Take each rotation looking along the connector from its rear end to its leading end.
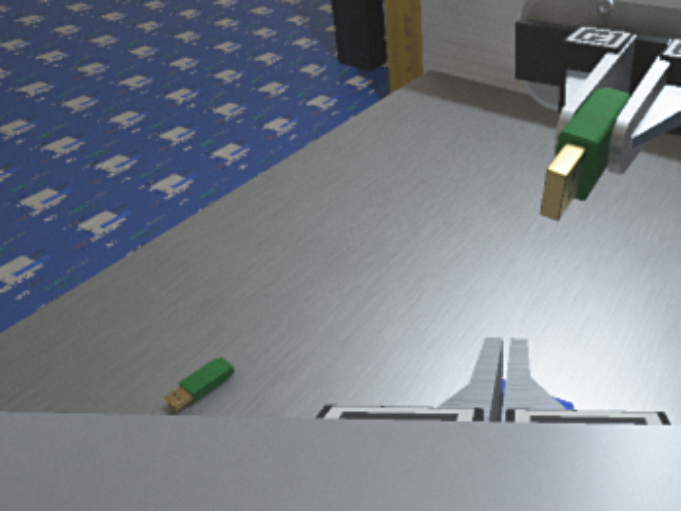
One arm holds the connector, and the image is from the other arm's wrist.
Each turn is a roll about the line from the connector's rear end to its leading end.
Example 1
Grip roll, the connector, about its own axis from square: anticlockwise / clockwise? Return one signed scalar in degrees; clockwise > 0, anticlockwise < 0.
-7
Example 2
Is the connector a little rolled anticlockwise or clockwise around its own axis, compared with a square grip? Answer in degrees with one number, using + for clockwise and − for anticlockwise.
-7
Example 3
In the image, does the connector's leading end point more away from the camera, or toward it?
Toward
